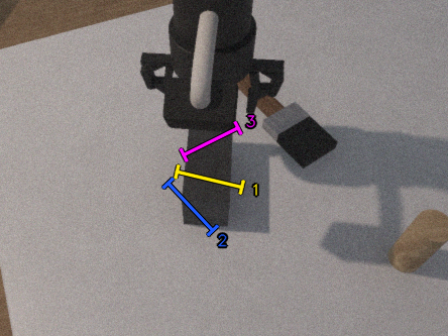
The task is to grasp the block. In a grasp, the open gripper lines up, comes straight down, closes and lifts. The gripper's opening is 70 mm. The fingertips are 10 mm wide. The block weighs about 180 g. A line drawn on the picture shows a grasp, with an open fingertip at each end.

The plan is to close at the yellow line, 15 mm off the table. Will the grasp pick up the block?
Yes.
